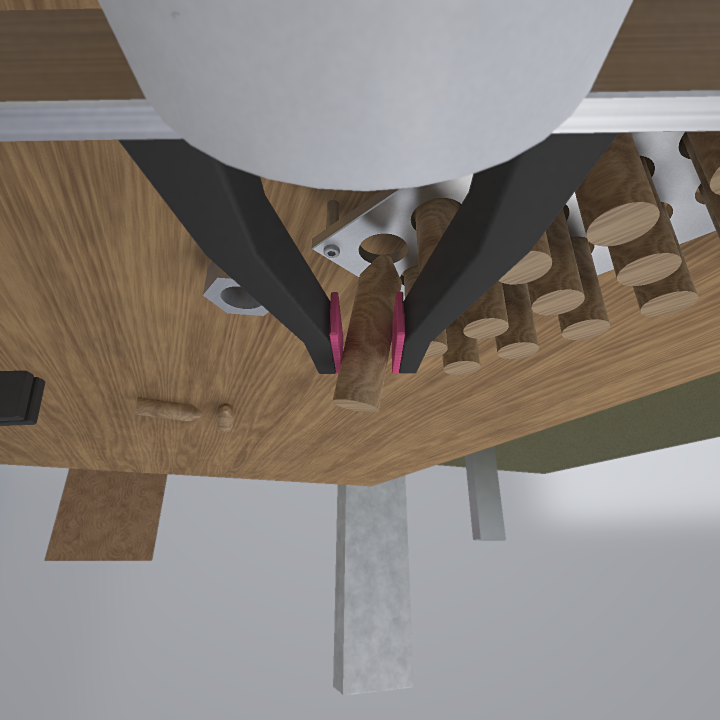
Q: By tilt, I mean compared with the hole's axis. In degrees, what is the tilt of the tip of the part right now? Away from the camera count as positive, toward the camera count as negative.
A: -5°
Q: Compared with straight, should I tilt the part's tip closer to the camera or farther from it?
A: Farther from the camera.
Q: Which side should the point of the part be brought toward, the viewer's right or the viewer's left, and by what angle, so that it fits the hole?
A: The viewer's left, 11°
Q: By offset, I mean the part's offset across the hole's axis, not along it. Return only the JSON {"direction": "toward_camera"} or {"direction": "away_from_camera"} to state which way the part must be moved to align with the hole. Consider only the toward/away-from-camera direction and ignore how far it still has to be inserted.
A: {"direction": "away_from_camera"}
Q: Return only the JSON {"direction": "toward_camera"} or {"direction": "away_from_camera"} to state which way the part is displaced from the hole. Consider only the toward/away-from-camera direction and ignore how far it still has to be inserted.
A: {"direction": "toward_camera"}
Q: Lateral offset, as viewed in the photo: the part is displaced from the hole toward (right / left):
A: Right
